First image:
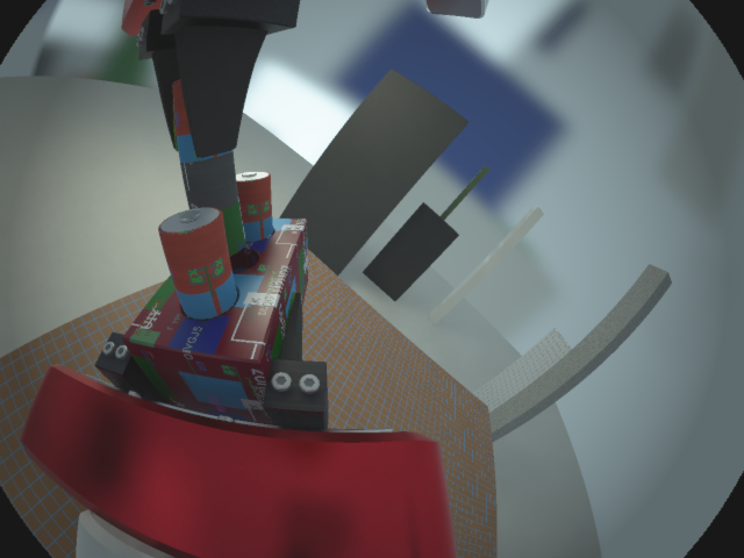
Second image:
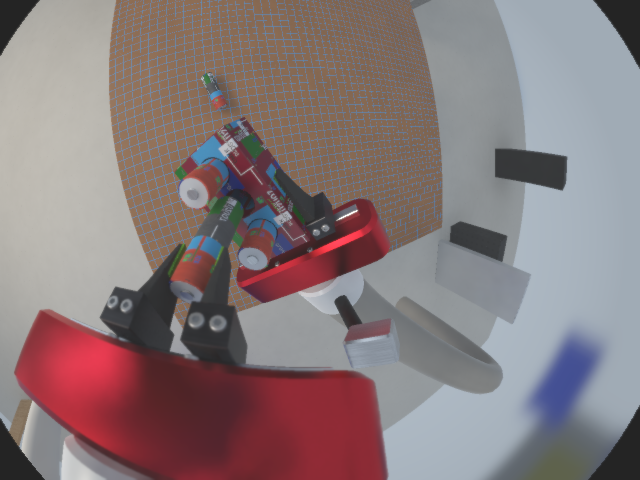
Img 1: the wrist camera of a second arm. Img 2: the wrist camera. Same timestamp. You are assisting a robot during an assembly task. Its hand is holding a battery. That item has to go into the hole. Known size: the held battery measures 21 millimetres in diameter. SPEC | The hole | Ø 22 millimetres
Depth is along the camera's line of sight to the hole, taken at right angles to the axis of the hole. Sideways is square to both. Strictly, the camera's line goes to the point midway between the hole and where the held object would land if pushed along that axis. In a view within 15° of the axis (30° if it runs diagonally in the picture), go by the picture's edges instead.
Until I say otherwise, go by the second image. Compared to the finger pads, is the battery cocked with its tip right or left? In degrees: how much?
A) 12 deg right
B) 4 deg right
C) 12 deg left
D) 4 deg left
B
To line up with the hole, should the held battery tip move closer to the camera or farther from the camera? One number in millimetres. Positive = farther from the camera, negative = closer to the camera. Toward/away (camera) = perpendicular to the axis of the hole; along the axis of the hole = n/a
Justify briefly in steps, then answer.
The second image: tip at [229, 209], hole at [238, 203]
The first image: tip at [223, 246], hole at [234, 259]
Let g be the gap along the axis, d the offset away from the second image's camera, and s the offset to the right in the second image
s ≈ -3.7 mm
In the second image it looks 6.5 mm out along the axis: 0.57 g + 0.82 d + 0.02 s = 6.5
In the first image it looks 6.3 mm out along the axis: 0.88 g + 0.06 d - 0.47 s = 6.3
Solving: g = 4.9 mm, d = 4.6 mm
=> -4.6
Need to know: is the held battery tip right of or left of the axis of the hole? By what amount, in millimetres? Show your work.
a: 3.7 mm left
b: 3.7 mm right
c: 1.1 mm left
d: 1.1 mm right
Tip at [229, 209], hole at [238, 203]
Gap along the axis ≈ 4.9 mm
Pushed straight in, it lands at [231, 205]
Its miss has a component of 5.2 px left
Scale that way ≈ 1.41 px/mm
Offset = 5.2 / 1.41 = 3.7 mm
=> a
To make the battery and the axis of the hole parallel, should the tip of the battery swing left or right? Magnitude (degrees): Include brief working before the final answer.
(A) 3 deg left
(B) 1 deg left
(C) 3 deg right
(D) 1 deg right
Tip at [229, 209]
50 mm back along its center line: [201, 263]
If it were straight, that would be at [198, 258]
The difference has a component of 4.7 px right
At about 1.88 px/mm, that's 4.7 / 1.88 = 2.5 mm
Its tail end leans asin(2.5 / 50) = 3° that way, so its tip points left
=> C
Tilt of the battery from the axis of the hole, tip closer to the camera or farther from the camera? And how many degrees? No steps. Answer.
3 deg closer
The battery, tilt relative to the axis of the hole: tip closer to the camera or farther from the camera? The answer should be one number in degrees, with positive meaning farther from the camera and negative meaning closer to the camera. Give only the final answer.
-3
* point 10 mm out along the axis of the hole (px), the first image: [231, 238]
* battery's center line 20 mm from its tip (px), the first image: [214, 203]
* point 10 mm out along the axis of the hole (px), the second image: [234, 211]
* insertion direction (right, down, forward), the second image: [0.03, -0.60, 0.80]
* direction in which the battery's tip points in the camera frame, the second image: [0.02, -0.65, 0.76]
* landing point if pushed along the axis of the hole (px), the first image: [225, 256]
